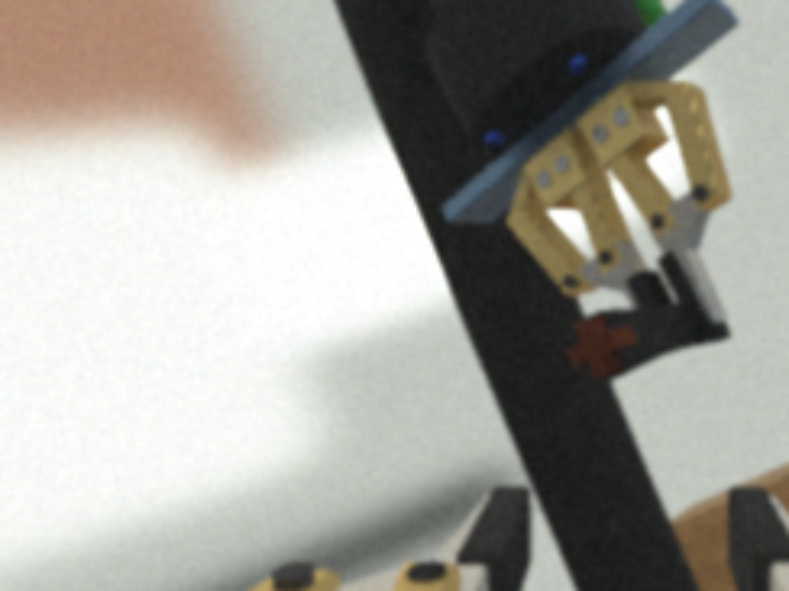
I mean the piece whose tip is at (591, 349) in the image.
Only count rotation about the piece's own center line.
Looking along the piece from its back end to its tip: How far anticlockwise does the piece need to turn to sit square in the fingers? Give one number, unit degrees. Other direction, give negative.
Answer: -6.8
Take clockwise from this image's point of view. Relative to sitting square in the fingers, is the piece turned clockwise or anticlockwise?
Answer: clockwise
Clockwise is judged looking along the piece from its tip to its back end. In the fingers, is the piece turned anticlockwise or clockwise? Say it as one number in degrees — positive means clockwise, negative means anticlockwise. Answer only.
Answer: 6.8
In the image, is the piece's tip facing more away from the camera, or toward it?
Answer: toward
